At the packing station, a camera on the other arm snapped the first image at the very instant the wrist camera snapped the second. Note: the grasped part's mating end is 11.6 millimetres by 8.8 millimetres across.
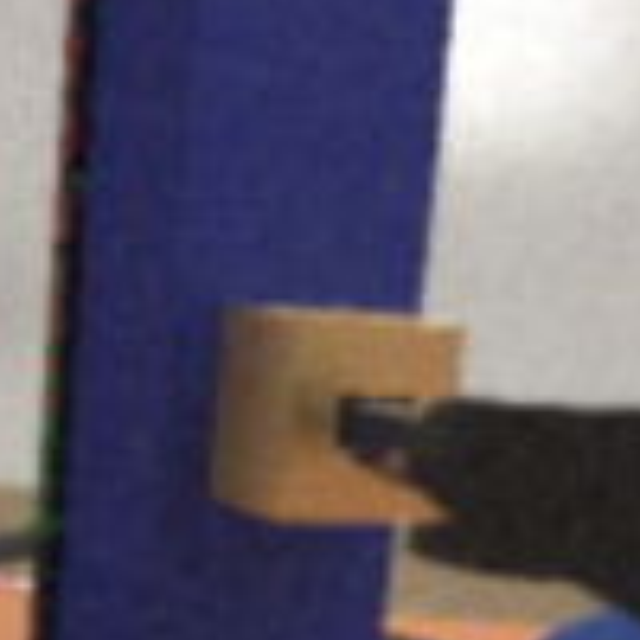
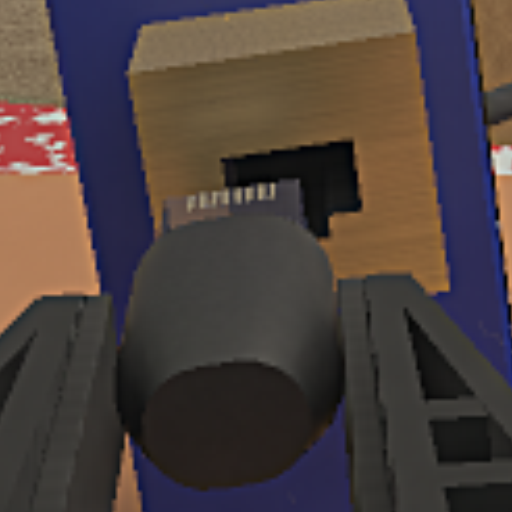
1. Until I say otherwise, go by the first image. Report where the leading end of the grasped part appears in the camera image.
(383, 431)

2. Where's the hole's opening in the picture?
(375, 423)

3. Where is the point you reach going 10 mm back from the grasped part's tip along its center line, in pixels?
(432, 442)

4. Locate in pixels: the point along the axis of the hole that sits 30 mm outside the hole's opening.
(524, 459)

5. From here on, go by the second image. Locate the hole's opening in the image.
(292, 184)

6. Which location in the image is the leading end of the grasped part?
(238, 223)

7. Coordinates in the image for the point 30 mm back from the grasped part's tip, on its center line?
(230, 373)

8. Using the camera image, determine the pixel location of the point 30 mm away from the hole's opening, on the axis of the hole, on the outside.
(296, 315)

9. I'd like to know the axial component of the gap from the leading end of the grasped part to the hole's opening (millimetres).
9 mm

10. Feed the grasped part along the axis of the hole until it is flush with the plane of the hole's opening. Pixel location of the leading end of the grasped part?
(240, 191)

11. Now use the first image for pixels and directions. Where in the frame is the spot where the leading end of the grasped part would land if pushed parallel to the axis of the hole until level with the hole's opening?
(344, 421)

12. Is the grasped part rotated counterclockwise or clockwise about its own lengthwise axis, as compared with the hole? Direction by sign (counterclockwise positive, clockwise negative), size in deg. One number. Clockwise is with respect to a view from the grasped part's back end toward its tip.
0

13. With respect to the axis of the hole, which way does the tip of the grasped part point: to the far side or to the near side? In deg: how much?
0°

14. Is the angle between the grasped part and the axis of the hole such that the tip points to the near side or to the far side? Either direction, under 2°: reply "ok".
ok

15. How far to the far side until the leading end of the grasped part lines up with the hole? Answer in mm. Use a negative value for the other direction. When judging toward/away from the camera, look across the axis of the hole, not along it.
5

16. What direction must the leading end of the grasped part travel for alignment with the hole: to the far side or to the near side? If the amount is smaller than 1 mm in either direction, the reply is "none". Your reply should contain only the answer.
Far side
